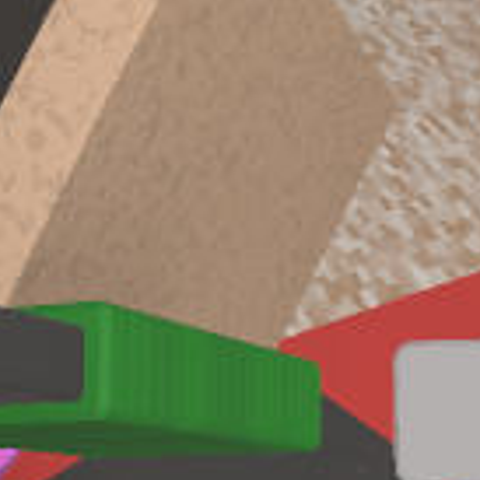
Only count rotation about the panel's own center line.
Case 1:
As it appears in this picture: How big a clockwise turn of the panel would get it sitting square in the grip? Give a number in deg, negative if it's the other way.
-26.5
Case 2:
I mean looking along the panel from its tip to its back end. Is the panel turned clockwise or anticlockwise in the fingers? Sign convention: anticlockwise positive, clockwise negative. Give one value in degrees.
26.5
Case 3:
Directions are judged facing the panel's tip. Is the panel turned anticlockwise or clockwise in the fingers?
Anticlockwise
